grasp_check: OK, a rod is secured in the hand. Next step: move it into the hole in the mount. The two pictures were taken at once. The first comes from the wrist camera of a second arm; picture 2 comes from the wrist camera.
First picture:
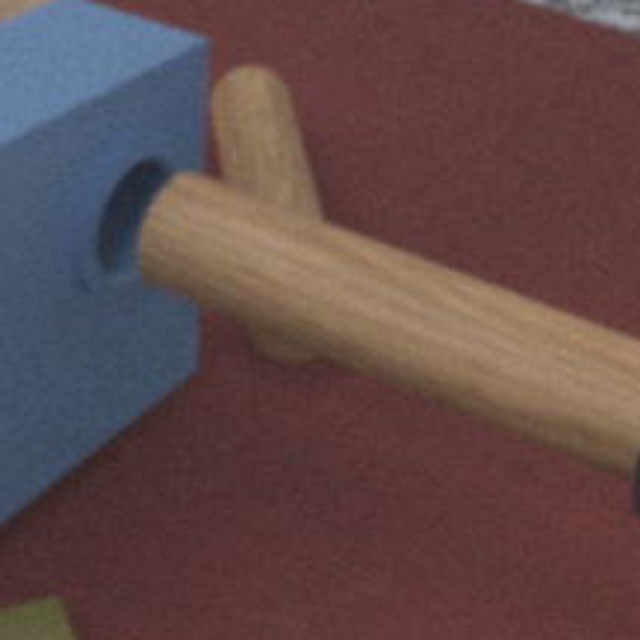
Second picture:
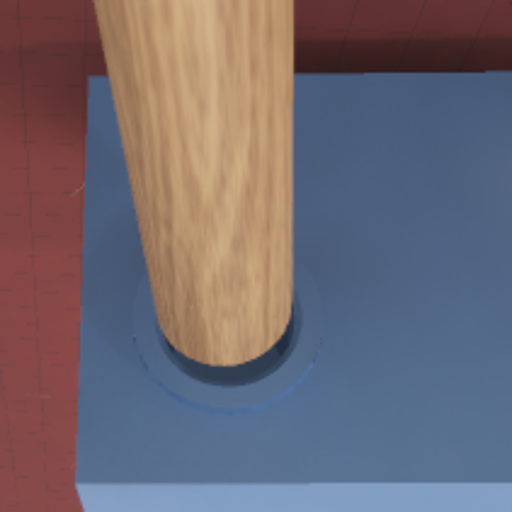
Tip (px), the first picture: (171, 228)
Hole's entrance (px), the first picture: (138, 220)
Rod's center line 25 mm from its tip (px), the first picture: (287, 273)
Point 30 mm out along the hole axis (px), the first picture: (272, 270)
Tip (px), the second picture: (223, 302)
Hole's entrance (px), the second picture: (227, 315)
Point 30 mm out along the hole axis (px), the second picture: (230, 243)
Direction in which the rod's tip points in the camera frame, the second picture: [0.07, 0.48, 0.87]
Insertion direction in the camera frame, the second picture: [0.02, 0.43, 0.90]
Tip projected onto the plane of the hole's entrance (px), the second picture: (223, 317)
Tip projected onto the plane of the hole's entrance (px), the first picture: (141, 216)

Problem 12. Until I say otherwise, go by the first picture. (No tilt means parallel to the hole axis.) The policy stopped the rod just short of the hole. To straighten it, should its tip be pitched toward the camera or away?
Its tip should be pitched away from the camera.

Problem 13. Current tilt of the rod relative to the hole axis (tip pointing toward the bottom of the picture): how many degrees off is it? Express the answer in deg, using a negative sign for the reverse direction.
-1

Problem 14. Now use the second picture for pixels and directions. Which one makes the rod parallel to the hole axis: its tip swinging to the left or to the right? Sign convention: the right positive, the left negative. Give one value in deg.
-3

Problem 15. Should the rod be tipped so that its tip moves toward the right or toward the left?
Its tip should move toward the left.

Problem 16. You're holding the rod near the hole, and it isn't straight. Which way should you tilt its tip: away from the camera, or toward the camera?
away

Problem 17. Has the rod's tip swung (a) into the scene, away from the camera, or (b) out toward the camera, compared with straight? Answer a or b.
b

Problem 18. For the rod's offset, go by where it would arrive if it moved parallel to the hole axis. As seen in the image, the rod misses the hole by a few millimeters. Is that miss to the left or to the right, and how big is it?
To the left, 0.8 mm

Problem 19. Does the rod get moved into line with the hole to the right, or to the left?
right
